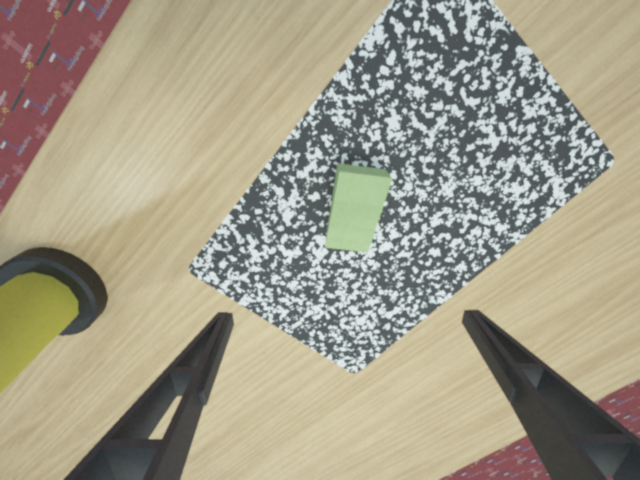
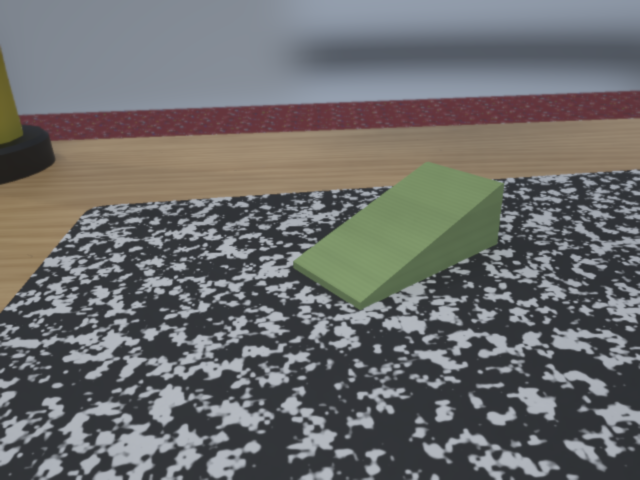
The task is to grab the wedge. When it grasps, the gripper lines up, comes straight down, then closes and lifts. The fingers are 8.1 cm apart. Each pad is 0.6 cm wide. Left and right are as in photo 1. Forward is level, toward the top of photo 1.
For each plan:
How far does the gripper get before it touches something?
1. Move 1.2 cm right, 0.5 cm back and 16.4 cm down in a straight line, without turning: All the way
